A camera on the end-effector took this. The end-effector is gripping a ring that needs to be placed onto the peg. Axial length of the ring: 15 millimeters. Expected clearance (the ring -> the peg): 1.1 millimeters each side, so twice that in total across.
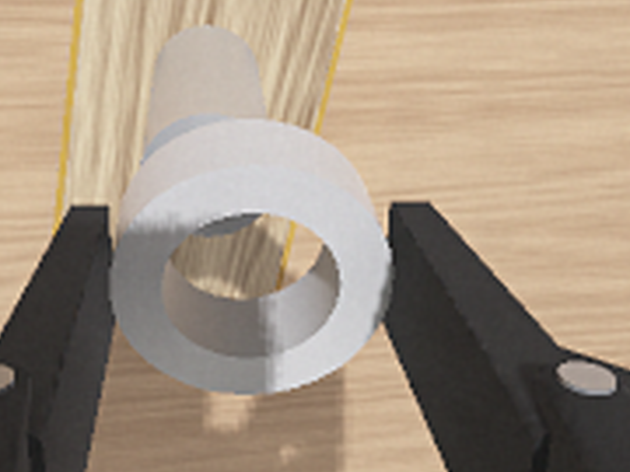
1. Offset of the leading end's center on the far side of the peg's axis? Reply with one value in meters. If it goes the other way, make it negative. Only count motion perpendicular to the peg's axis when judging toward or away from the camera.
+0.004
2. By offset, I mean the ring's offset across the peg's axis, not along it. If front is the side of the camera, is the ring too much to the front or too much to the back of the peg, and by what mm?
Too much to the back, 4 mm.
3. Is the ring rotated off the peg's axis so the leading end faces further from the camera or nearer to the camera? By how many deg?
Nearer, 2°
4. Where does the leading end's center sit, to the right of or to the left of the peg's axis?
Right
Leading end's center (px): x=244, y=234
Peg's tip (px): x=208, y=177
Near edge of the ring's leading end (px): x=238, y=118
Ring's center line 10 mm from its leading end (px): x=248, y=269
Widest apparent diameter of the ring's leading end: 256 px
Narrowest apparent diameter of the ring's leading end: 213 px
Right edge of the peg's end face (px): x=277, y=173
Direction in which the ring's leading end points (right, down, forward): [0.01, -0.49, 0.87]
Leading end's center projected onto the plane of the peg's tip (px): x=240, y=195
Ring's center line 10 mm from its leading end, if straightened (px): x=247, y=267
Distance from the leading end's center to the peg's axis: 0.007 m
